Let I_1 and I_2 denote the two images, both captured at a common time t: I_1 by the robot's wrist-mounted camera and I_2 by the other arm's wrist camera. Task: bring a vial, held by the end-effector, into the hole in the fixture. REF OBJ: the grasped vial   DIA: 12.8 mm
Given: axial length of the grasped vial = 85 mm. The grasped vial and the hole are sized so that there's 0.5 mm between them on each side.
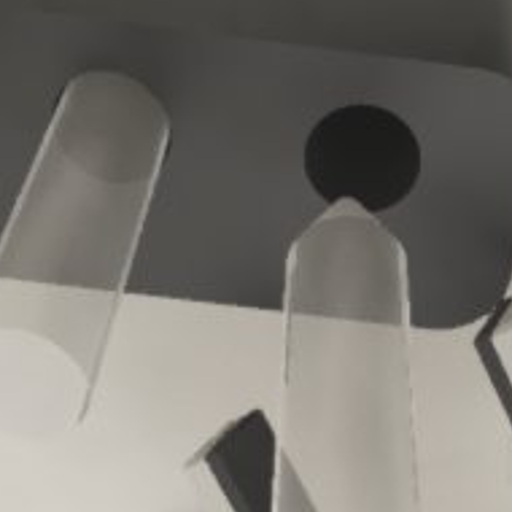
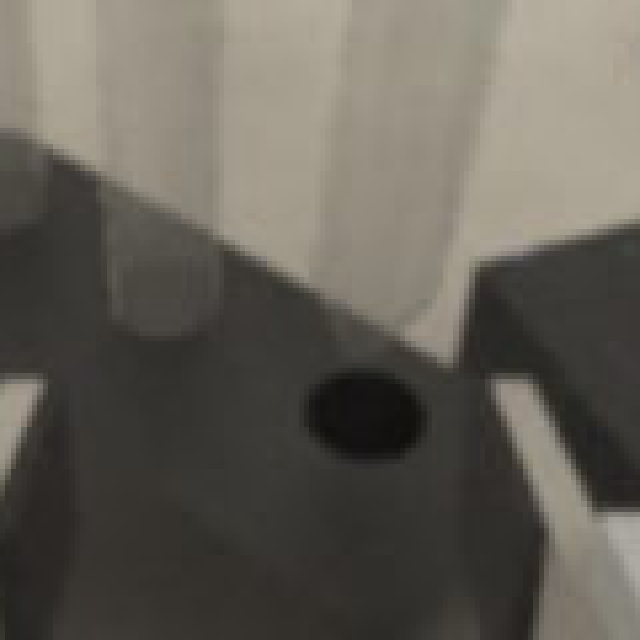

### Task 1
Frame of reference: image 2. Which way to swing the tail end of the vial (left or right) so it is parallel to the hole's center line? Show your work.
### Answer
Tip at [359, 352]
30 mm back along its center line: [406, 117]
If it were straight, that would be at [390, 110]
The difference has a component of 16.1 px right
At about 11.49 px/mm, that's 16.1 / 11.49 = 1.4 mm
Its tail end leans asin(1.4 / 30) = 3° that way, so its tip points left
Answer: Left
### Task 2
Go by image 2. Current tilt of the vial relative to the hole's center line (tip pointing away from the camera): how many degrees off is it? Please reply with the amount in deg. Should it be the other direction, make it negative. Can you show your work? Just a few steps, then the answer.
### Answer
If it were straight, the vial would be seen about 45° from end-on
It's seen about 44° from end-on
Its tail end leans 45 - 44 = 1° towards the camera, so its tip points away from the camera
Answer: 1
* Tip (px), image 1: [346, 210]
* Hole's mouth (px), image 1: [362, 160]
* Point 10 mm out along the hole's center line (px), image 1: [358, 206]
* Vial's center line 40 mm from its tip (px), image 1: [346, 451]
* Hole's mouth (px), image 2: [365, 414]
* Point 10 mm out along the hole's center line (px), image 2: [375, 349]
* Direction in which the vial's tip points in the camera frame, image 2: [-0.08, 0.64, 0.76]
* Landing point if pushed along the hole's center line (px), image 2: [351, 413]
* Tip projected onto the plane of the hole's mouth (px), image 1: [350, 166]
